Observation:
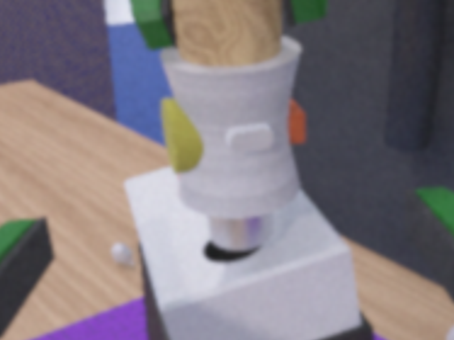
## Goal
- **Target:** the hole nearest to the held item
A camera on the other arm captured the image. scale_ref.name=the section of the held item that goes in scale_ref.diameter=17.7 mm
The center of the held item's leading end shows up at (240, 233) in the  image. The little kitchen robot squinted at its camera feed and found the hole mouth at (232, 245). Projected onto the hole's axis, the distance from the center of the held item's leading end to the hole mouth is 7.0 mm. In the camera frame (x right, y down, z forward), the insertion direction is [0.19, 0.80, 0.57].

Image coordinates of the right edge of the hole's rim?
(263, 237)
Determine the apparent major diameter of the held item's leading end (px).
61 px
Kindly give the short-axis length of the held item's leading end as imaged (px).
32 px
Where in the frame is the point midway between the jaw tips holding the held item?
(229, 21)
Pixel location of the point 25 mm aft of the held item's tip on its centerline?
(236, 147)
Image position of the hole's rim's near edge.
(236, 261)
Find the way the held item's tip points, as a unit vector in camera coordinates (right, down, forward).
[0.03, 0.80, 0.59]
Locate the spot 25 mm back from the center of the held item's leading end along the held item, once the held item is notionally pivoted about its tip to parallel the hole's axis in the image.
(219, 148)
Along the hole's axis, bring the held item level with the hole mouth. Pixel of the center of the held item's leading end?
(246, 254)
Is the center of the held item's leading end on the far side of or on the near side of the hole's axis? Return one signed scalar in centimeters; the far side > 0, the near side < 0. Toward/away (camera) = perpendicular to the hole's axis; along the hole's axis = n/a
-0.7
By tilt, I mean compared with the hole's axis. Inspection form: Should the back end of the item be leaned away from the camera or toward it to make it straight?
The back end should be leaned 2.2° away from the camera.
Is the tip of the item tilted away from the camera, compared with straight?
Yes
